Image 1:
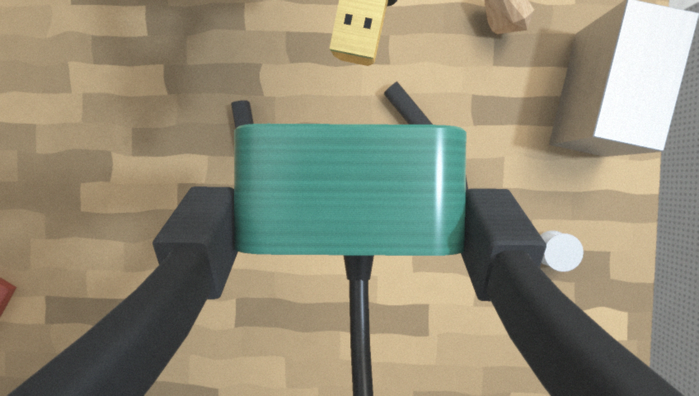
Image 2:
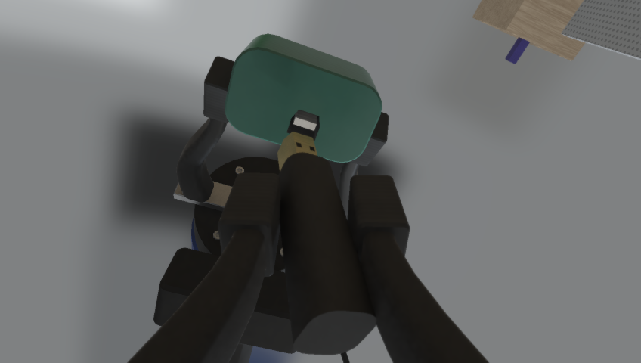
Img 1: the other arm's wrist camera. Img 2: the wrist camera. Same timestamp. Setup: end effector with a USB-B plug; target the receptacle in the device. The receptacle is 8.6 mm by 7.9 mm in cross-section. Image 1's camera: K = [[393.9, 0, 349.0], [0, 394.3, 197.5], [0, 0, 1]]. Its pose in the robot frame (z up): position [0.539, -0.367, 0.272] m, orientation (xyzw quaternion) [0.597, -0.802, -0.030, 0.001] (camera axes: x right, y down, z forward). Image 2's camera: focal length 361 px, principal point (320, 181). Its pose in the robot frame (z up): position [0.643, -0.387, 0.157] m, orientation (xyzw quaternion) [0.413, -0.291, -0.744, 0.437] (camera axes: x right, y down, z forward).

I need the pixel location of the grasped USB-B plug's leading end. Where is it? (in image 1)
(353, 59)

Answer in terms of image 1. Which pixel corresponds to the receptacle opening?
(359, 130)

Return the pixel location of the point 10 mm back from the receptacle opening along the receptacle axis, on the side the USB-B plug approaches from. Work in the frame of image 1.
(360, 77)

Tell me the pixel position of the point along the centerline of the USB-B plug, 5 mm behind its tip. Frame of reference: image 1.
(358, 31)

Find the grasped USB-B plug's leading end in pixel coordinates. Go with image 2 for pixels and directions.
(297, 145)

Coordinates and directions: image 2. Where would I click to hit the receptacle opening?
(304, 125)

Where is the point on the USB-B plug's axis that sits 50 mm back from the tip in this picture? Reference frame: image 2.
(334, 330)

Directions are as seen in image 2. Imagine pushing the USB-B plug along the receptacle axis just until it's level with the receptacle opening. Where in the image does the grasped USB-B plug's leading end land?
(299, 126)

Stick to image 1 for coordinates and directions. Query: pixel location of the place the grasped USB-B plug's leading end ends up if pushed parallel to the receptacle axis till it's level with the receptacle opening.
(352, 130)

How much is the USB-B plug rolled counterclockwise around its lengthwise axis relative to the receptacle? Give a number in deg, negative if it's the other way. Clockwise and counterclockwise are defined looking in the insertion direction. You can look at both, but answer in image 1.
-5.3

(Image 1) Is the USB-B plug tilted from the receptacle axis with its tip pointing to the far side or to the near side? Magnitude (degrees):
far side, 6.0°

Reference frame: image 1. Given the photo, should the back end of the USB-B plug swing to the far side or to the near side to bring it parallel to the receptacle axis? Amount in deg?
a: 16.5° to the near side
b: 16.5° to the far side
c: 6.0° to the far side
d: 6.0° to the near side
c

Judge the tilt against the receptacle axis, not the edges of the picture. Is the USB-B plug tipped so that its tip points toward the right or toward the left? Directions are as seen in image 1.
Its tip points toward the left.

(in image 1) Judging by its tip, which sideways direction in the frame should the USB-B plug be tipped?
Right
